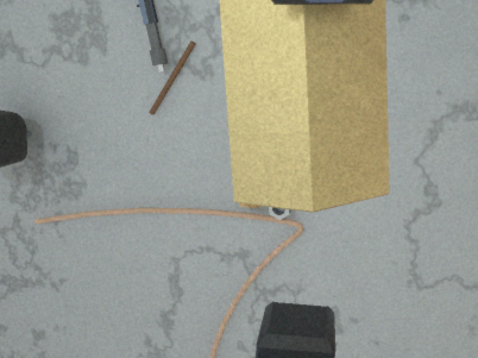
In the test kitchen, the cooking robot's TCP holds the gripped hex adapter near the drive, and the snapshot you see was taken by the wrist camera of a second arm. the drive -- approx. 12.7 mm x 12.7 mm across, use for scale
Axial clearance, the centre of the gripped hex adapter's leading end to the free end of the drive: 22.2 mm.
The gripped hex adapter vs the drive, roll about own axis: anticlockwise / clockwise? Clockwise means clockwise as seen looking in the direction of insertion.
Anticlockwise
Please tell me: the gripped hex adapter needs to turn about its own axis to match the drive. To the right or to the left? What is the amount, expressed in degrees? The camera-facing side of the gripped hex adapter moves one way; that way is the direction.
Left, 2°
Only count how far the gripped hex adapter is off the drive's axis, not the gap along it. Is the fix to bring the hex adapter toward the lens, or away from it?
Toward the lens, 4.2 mm.
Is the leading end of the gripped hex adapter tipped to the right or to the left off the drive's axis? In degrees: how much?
Right, 8°
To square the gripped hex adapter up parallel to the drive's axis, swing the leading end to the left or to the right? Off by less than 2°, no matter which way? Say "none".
Left
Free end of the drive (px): (299, 319)
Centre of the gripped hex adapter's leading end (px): (312, 187)
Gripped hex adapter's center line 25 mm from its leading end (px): (305, 40)
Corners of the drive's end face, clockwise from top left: (271, 300), (329, 305), (330, 340), (264, 334)
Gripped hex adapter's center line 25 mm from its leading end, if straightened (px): (326, 41)
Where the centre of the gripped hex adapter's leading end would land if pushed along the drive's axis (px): (300, 306)
